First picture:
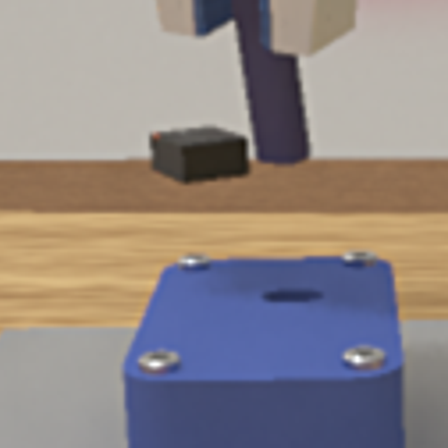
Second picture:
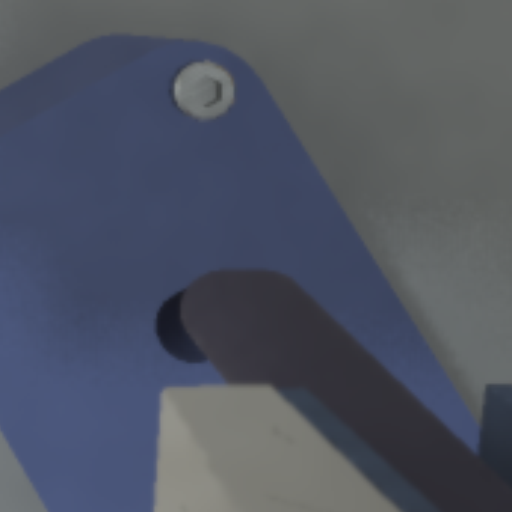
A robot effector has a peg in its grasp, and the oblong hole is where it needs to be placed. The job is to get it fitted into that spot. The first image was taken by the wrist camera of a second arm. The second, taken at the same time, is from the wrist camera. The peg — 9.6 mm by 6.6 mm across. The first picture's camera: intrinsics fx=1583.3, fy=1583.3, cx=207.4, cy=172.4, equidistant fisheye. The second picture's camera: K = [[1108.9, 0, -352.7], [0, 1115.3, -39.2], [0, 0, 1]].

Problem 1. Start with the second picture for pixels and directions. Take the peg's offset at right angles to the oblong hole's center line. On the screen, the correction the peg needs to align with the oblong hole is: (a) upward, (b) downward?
(b) downward
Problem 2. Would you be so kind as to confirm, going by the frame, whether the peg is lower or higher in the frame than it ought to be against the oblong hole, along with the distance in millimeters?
Higher, 7 mm
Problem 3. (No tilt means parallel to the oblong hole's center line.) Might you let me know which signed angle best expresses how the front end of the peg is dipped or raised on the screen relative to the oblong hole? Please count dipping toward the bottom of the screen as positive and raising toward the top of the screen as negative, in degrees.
-12°
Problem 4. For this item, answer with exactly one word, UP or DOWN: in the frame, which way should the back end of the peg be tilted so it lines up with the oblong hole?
UP
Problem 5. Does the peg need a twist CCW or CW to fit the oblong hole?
It needs a 30° twist CCW.
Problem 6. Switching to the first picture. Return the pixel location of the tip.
(283, 157)
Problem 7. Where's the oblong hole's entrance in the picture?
(292, 296)
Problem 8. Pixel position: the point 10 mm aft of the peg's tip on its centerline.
(275, 99)
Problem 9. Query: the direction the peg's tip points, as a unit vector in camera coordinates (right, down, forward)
[0.15, 0.92, 0.36]
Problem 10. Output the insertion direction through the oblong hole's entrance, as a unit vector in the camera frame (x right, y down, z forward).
[0.04, 0.98, 0.20]
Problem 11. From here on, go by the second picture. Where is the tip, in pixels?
(240, 306)
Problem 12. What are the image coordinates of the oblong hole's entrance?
(206, 319)
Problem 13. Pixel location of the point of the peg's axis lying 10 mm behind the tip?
(301, 373)
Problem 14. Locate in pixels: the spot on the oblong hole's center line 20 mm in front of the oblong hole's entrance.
(304, 390)
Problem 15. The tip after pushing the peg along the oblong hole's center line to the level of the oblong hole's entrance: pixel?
(151, 248)
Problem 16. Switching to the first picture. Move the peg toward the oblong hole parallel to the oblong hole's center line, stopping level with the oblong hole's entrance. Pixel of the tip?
(288, 282)
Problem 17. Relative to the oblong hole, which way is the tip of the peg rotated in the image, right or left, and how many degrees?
Right, 6 degrees
